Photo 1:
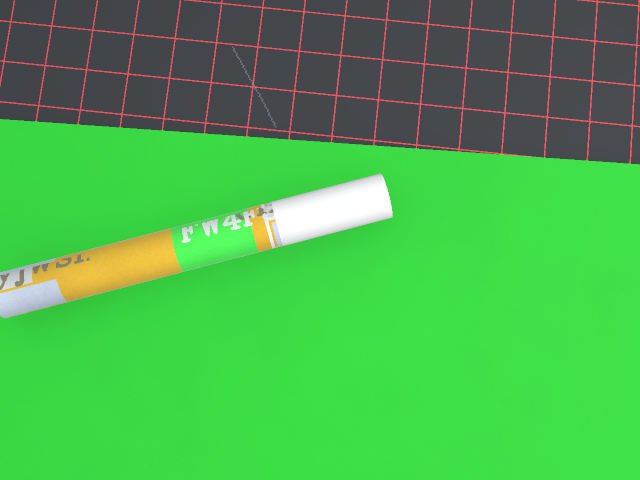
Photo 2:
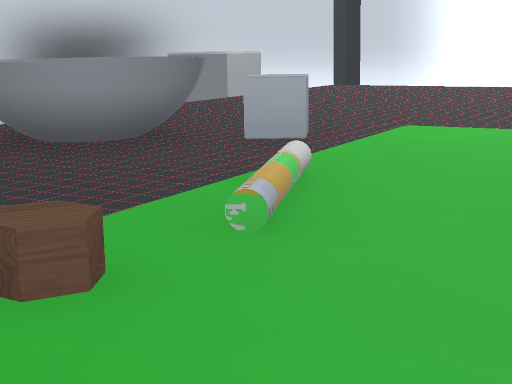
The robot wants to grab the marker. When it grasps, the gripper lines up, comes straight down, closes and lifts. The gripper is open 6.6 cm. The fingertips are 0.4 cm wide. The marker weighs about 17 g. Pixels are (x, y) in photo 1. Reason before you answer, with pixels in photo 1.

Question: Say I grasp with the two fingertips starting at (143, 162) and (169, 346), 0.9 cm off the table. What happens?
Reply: Way in: clear.
The fingers overlap it by 0.7 cm from their tips.
Width at the pads: 1.5 cm
Once gripped, the pads press on it about 5° from head-on.
Weight: about 17 g
Center of mass: (195, 245), 1.4 cm horizontally from the middle of where it's gripped
The pads can hold that.
Answer: It's held firmly, and lifts cleanly.
